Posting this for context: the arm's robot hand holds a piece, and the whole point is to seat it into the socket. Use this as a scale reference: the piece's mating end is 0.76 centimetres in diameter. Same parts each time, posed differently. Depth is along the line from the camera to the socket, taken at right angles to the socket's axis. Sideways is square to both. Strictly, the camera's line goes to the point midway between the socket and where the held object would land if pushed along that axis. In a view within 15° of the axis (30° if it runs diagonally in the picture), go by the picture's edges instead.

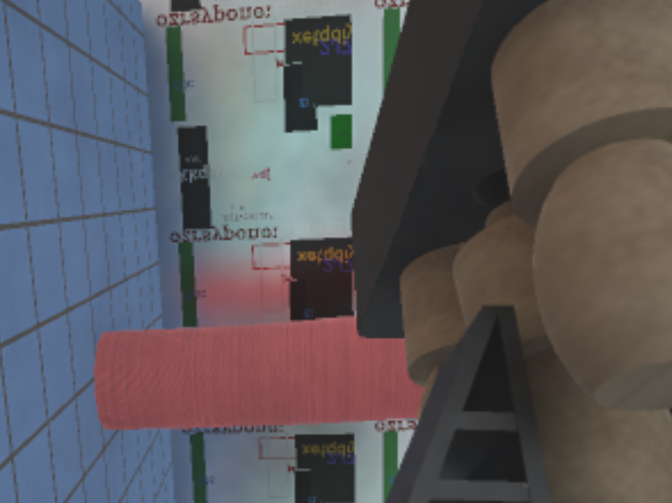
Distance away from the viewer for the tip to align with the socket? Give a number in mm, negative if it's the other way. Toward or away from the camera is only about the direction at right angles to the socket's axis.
-1.7
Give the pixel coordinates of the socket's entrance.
(510, 188)
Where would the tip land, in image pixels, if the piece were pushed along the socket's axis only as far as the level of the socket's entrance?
(512, 196)

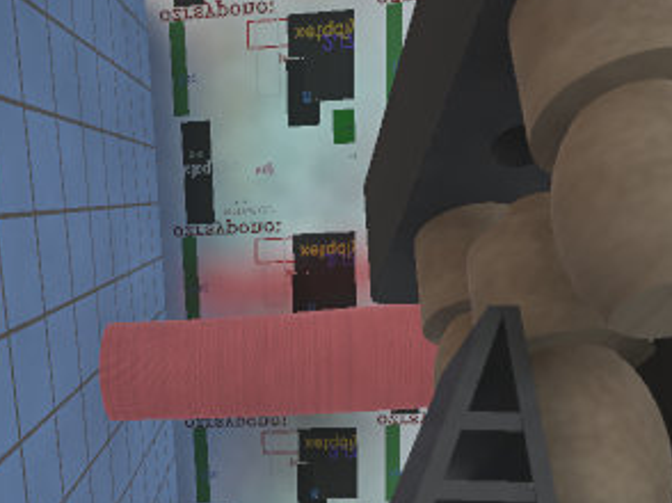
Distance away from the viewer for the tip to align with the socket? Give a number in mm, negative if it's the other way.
0.0
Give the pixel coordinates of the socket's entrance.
(524, 145)
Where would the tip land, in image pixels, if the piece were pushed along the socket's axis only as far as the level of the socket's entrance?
(524, 145)

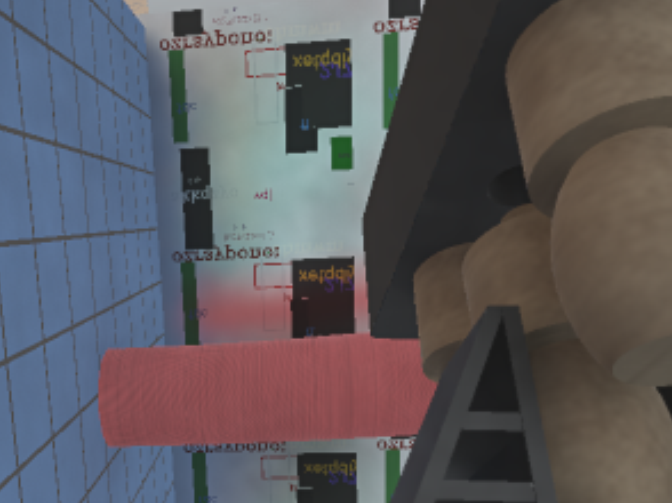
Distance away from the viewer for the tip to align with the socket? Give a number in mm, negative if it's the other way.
-0.2
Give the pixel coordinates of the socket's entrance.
(522, 185)
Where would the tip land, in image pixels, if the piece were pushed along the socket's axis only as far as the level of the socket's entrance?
(521, 187)
